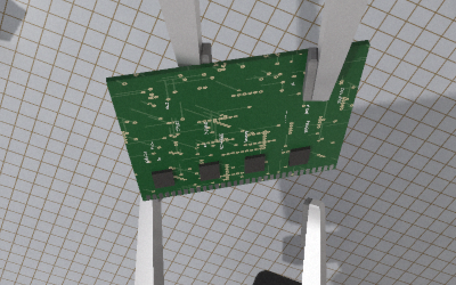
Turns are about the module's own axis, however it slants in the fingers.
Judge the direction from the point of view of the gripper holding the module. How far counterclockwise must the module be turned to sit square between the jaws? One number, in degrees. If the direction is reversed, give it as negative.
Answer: -13

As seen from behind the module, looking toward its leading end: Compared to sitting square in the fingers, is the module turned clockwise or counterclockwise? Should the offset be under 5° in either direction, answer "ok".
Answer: counterclockwise

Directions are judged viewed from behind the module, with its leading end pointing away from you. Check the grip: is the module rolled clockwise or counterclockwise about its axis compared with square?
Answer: counterclockwise

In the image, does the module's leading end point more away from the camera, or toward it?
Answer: away

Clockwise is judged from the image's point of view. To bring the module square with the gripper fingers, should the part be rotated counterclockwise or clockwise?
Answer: clockwise
